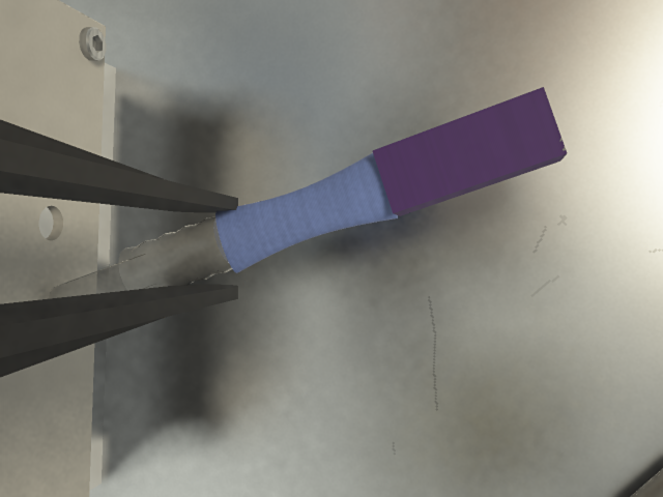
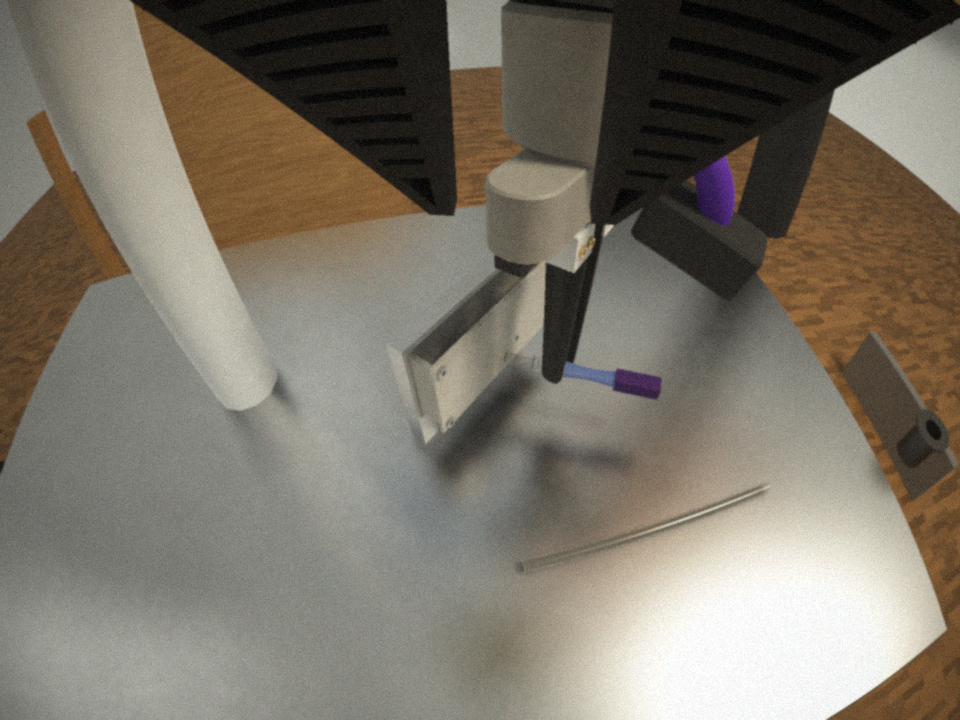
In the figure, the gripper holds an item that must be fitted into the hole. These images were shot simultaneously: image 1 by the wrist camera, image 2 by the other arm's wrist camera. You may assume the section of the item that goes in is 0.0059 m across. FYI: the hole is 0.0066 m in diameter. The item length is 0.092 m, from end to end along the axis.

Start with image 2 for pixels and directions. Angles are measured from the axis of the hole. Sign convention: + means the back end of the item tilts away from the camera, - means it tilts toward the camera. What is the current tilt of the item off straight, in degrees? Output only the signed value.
+13

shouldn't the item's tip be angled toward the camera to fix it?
no

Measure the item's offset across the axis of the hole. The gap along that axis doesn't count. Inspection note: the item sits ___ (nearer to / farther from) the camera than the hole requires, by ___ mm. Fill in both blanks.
Nearer to, 8.5 mm

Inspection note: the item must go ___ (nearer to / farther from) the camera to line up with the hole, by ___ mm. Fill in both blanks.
Farther from, 8.5 mm

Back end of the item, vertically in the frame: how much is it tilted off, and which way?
16°, up

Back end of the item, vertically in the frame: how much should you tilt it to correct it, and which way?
16°, down

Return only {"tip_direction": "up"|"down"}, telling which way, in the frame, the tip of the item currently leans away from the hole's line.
{"tip_direction": "down"}

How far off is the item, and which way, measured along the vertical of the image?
11.7 mm toward the bottom

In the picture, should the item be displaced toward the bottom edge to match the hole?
No
